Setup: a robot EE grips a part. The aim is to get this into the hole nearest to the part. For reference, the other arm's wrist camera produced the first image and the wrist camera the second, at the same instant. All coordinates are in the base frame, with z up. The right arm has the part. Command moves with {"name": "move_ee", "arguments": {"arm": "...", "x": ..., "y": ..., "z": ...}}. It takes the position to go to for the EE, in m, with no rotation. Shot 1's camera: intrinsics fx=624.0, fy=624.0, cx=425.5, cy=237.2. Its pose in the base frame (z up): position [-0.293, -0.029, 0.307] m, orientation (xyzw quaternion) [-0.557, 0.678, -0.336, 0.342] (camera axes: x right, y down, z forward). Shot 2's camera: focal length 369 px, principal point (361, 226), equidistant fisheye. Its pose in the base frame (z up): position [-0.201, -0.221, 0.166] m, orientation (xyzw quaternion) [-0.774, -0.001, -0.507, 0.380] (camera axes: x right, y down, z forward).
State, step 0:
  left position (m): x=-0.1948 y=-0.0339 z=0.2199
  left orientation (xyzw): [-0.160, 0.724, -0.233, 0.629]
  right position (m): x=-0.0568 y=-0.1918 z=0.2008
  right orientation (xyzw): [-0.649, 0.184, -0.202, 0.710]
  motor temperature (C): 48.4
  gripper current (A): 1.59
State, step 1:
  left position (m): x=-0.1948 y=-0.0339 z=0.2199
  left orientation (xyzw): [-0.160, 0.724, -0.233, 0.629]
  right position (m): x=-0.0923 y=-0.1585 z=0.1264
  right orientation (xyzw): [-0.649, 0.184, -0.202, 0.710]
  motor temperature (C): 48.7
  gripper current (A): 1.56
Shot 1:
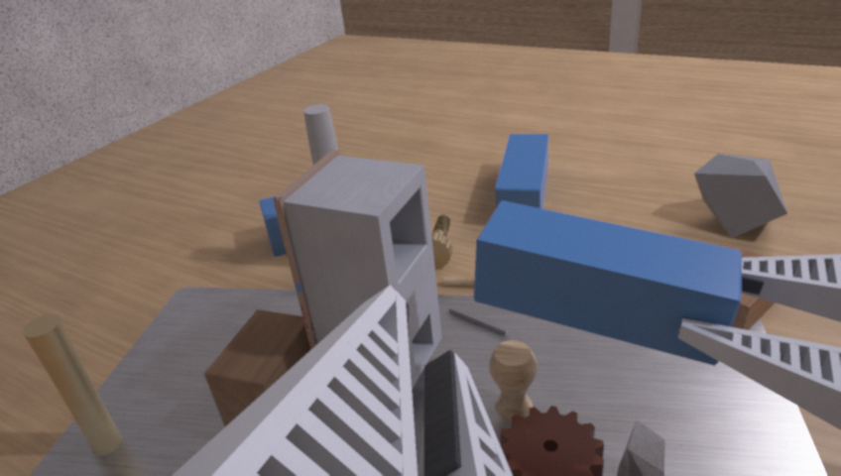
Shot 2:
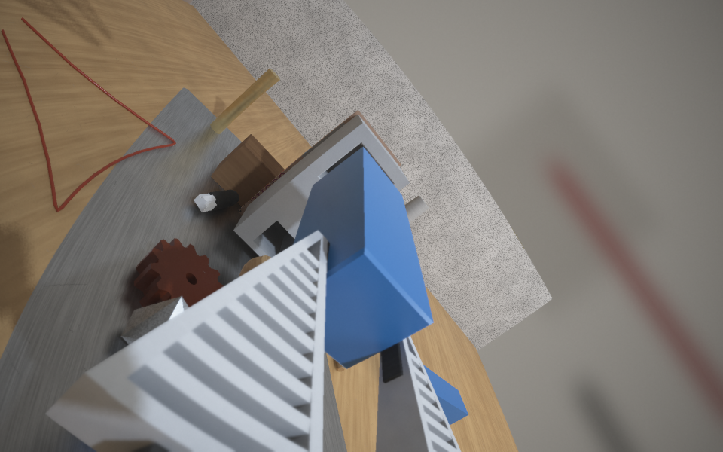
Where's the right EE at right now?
x=-0.0923 y=-0.1585 z=0.1264
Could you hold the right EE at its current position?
{"name": "move_ee", "arguments": {"arm": "right", "x": -0.0923, "y": -0.1585, "z": 0.1264}}
